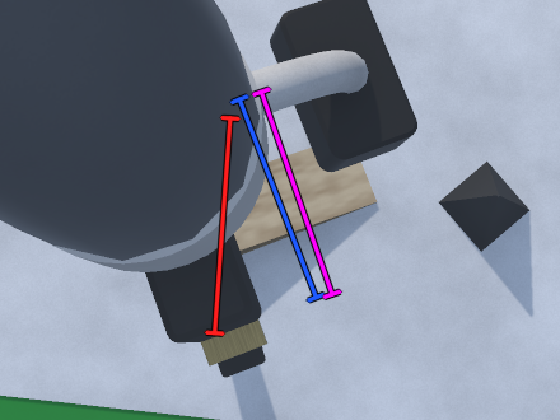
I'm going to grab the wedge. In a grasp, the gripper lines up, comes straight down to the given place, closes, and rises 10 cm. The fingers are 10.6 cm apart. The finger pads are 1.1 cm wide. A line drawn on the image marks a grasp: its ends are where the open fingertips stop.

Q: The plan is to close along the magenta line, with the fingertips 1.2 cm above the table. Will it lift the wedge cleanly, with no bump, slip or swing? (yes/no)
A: yes
